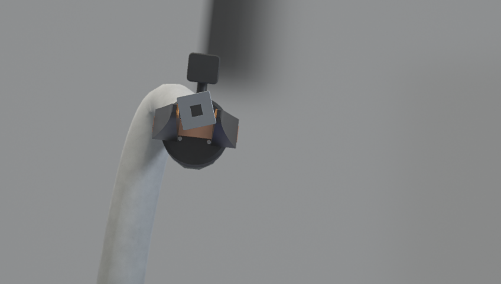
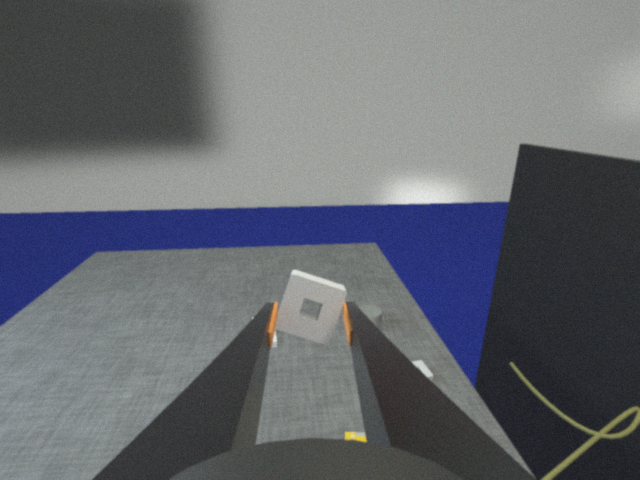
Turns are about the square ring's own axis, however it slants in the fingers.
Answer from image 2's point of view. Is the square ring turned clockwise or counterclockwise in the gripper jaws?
clockwise
